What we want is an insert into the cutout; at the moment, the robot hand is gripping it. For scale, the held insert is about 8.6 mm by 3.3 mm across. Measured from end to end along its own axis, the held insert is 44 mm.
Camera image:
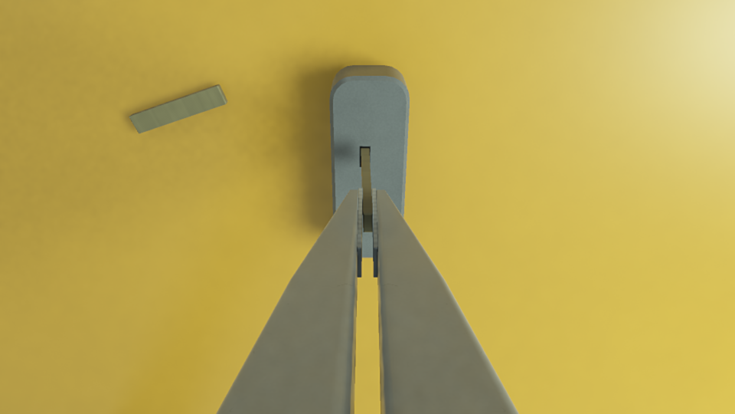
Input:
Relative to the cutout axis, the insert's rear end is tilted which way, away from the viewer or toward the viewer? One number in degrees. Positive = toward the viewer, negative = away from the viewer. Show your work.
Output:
Tip at (365, 156)
30 mm back along its center line: (366, 199)
If it were straight, that would be at (365, 188)
The difference has a component of 10.5 px away from the viewer
At about 2.42 px/mm, that's 10.5 / 2.42 = 4.3 mm
Its rear end leans asin(4.3 / 30) = 8° that way, so its tip points toward the viewer
=> -8

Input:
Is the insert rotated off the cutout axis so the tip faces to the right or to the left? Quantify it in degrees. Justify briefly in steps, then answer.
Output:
Tip at (365, 156)
30 mm back along its center line: (366, 199)
If it were straight, that would be at (365, 188)
The difference has a component of 1.3 px to the right
At about 2.72 px/mm, that's 1.3 / 2.72 = 0.5 mm
Its rear end leans asin(0.5 / 30) = 1° that way, so its tip points to the left
=> 1° left

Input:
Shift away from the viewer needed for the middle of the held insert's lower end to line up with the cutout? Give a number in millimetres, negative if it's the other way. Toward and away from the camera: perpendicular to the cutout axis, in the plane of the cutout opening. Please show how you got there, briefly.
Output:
Tip at (365, 156), cutout at (364, 157)
Gap along the axis ≈ 5.2 mm
Pushed straight in, it lands at (365, 151)
Its miss has a component of 5.2 px toward the viewer
Scale that way ≈ 2.16 px/mm
Offset = 5.2 / 2.16 = 2.4 mm
=> 2.4

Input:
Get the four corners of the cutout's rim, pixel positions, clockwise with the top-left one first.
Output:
(359, 146), (370, 146), (369, 167), (359, 167)

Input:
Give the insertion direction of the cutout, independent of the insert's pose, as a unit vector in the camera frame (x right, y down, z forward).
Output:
[-0.01, -0.49, 0.87]

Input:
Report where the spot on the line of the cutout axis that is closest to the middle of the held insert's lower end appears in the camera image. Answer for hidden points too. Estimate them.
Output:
(364, 161)

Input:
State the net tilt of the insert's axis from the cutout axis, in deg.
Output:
8
